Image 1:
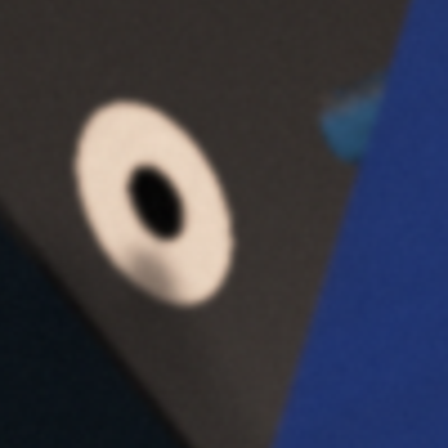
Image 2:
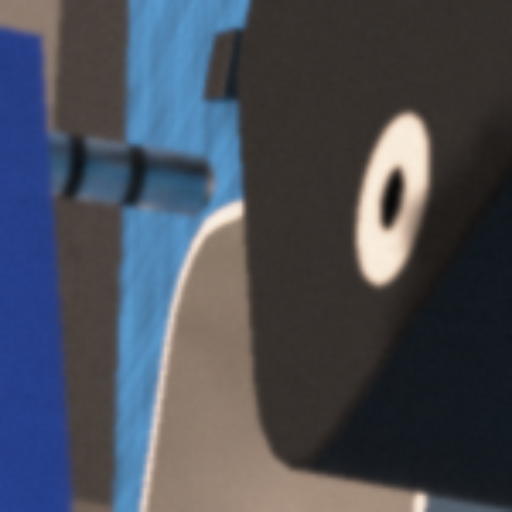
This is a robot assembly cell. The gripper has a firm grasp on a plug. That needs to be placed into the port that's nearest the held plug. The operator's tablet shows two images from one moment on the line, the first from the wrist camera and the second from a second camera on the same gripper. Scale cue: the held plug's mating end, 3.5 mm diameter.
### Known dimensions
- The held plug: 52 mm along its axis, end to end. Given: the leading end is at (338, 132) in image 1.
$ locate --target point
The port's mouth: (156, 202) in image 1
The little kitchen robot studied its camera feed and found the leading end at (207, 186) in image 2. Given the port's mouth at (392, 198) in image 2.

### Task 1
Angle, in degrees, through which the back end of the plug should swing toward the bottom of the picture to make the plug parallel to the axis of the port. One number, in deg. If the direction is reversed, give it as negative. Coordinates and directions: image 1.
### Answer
-2
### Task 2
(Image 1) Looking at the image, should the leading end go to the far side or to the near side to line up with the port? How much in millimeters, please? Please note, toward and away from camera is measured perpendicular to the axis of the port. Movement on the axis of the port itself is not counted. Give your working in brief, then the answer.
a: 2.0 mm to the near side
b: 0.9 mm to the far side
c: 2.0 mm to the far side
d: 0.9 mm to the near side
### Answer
Image 1: leading end at (338, 132), port at (156, 202)
Image 2: leading end at (207, 186), port at (392, 198)
Let g be the gap along the axis, d the offset away from image 1's camera, and s the offset downward in image 1
s ≈ 0.7 mm
In image 1 it looks 8.2 mm out along the axis: 0.82 g + 0.57 d = 8.2
In image 2 it looks 1.5 mm across the axis (down is positive): -0.89 d - 0.46 s = 1.5
Solving: g = 11.4 mm, d = -2.0 mm
Final answer: c
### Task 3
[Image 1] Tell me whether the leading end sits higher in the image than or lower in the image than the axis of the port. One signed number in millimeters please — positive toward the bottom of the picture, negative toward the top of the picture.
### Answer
+0.7
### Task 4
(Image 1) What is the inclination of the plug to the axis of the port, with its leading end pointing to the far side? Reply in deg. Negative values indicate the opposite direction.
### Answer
+5
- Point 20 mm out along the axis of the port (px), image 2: (62, 130)
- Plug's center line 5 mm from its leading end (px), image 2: (123, 174)
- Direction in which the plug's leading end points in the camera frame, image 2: [0.97, 0.15, 0.20]
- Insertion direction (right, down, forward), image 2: [0.97, 0.20, 0.13]
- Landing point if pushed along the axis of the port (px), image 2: (397, 225)
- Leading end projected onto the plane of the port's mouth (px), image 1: (139, 228)
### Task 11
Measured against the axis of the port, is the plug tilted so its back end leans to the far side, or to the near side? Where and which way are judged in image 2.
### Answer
Near side
